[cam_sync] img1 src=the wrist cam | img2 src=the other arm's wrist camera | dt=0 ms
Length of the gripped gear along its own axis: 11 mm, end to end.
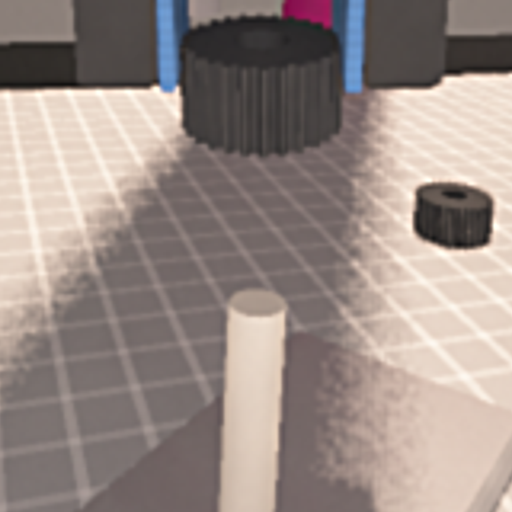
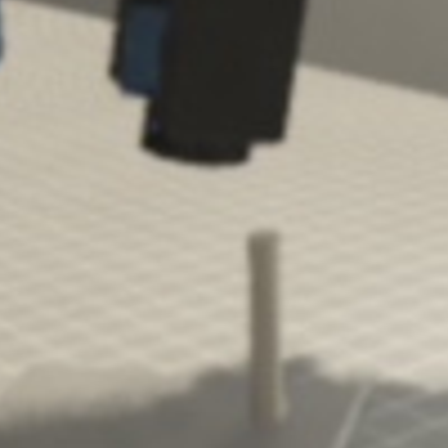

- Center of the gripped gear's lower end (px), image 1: (261, 120)
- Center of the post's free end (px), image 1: (257, 303)
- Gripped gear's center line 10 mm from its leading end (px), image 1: (261, 48)
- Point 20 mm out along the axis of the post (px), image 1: (265, 139)
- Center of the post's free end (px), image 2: (264, 235)
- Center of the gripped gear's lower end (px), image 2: (195, 152)
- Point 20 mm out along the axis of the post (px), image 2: (263, 135)
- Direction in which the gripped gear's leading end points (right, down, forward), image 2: [-0.16, 0.98, 0.13]
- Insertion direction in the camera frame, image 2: [-0.01, 0.99, 0.15]
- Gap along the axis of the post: 18 mm
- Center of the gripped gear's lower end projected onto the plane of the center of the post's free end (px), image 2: (196, 245)
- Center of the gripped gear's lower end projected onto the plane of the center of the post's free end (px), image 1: (254, 252)

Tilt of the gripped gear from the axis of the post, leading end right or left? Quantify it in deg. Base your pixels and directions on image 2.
Left, 9°

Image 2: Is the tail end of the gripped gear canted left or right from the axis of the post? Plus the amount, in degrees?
Right, 9°

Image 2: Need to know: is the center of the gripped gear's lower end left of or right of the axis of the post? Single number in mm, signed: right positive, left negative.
-13

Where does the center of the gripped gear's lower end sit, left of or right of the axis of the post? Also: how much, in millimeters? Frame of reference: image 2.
Left, 13 mm

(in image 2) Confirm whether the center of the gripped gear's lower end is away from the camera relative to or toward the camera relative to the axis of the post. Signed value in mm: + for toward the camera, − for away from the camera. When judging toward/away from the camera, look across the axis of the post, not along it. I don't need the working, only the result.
4

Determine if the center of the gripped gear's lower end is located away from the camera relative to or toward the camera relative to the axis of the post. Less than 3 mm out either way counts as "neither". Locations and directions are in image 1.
Away

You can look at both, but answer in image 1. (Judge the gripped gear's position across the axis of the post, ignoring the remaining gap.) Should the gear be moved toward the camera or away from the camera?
toward the camera
